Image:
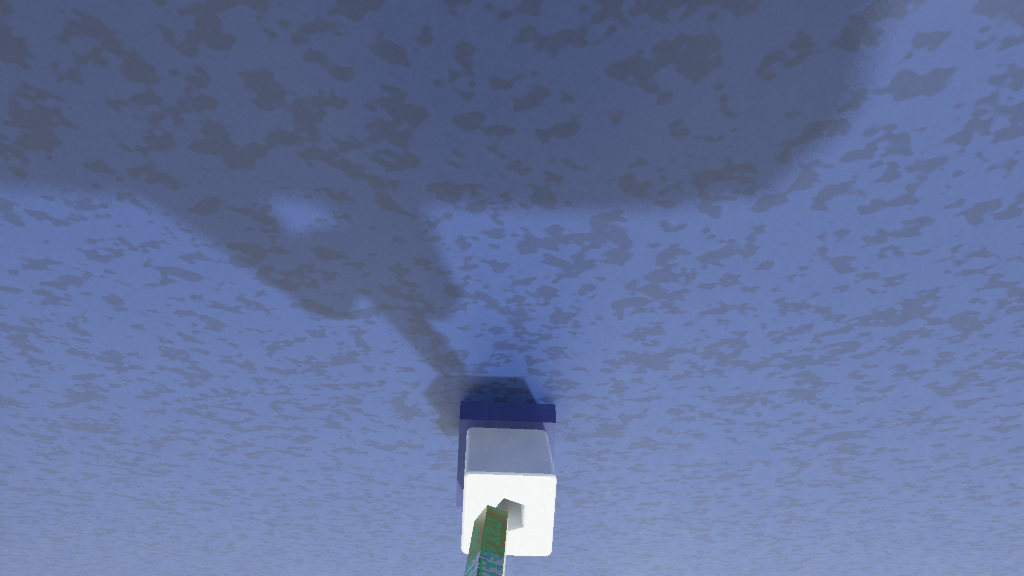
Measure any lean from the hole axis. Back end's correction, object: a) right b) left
a
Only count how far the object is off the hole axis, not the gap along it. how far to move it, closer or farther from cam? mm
farther, 3.4 mm
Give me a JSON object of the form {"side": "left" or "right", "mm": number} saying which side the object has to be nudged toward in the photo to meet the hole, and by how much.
{"side": "right", "mm": 3.1}
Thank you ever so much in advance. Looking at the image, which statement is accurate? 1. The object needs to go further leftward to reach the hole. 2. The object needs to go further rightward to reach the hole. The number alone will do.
2
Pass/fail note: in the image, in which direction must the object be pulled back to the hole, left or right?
Right
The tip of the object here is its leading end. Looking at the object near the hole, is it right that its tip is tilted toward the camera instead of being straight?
No
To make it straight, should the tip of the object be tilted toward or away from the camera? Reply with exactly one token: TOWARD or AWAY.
TOWARD
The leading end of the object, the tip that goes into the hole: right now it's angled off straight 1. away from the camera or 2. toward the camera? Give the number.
1
